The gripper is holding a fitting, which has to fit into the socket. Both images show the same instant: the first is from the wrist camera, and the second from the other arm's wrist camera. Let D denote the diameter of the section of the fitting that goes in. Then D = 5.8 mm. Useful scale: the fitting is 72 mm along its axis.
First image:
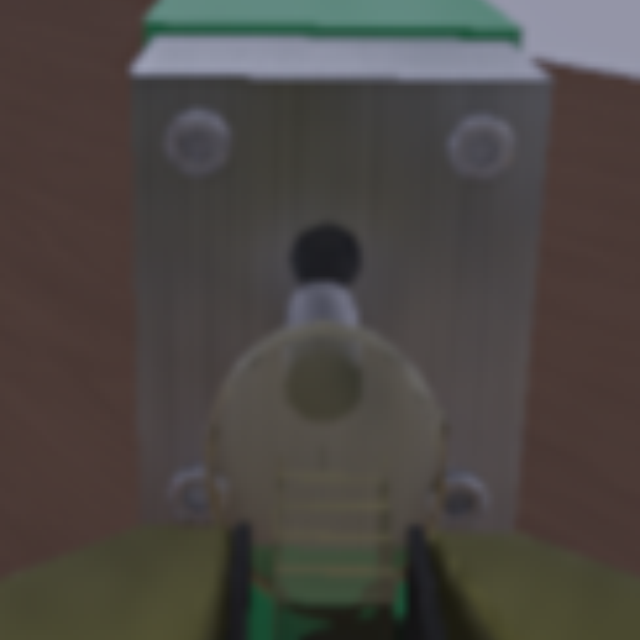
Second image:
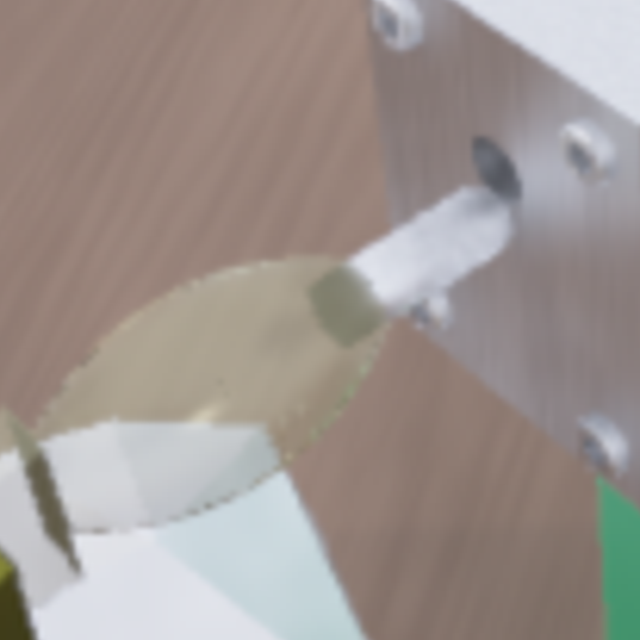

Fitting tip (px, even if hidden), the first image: [321, 309]
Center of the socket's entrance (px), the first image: [326, 258]
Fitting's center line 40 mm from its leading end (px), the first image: [327, 542]
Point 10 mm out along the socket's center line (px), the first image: [329, 294]
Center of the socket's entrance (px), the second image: [496, 170]
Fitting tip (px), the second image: [495, 211]
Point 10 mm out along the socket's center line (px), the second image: [399, 228]
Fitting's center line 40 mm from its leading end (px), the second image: [81, 472]
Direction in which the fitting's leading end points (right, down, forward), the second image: [0.77, -0.45, 0.46]
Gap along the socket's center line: 0.2 mm
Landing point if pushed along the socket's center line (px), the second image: [497, 210]
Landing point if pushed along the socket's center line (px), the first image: [321, 308]
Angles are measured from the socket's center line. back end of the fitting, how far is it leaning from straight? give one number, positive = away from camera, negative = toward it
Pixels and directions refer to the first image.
+2°
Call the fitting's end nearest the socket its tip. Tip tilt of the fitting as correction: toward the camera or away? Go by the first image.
As correction, the tip should be tilted 2° away from the camera.
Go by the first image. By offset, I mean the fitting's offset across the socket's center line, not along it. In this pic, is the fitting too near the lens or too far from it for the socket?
Too far
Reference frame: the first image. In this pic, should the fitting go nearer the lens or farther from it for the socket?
Nearer
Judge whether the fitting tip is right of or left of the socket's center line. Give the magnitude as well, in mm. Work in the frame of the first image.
Left, 0.8 mm
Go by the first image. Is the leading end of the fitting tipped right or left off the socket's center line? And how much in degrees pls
Right, 1 degree
